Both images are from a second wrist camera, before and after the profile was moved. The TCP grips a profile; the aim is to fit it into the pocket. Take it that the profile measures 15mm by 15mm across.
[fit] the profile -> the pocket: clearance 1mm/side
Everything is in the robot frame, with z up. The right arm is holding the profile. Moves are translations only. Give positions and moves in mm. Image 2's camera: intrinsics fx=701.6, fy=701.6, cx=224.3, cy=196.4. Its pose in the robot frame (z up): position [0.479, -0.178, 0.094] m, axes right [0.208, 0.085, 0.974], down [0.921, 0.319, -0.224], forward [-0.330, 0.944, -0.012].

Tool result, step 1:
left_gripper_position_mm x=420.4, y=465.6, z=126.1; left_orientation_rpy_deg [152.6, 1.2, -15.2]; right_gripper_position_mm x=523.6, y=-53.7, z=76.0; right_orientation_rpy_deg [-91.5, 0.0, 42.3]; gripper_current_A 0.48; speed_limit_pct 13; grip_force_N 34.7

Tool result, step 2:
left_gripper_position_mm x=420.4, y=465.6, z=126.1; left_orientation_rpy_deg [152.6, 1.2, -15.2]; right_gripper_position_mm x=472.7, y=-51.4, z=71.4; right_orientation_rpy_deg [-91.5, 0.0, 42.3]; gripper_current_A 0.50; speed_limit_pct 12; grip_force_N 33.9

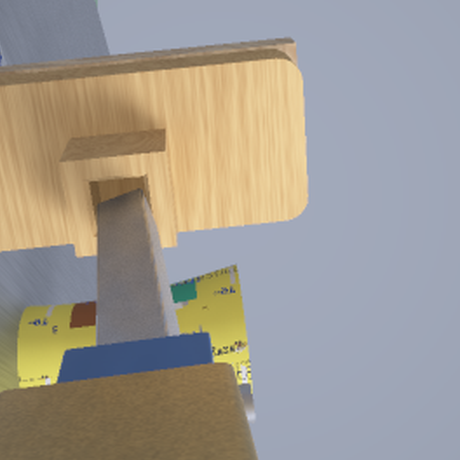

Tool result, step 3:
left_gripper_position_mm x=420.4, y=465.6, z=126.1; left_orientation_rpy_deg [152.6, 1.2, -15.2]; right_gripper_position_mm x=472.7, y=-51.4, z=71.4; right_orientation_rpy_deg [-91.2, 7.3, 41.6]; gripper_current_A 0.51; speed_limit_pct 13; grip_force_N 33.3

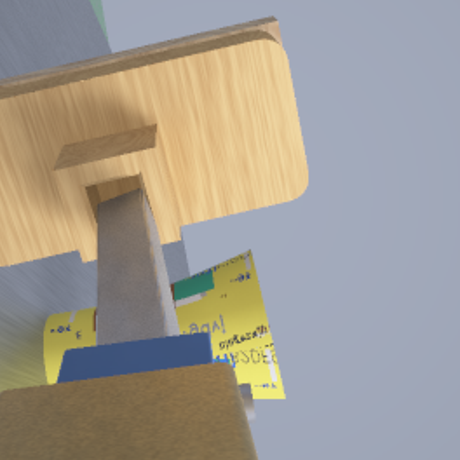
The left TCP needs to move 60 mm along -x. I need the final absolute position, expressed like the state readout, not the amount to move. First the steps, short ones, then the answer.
Now at x=420.4, y=465.6, z=126.1
Move by x=-60.0, y=0.0, z=0.0
x: 420.4 - 60.0 = 360.4
y: 465.6 + 0.0 = 465.6
z: 126.1 + 0.0 = 126.1
Answer: x=360.4, y=465.6, z=126.1
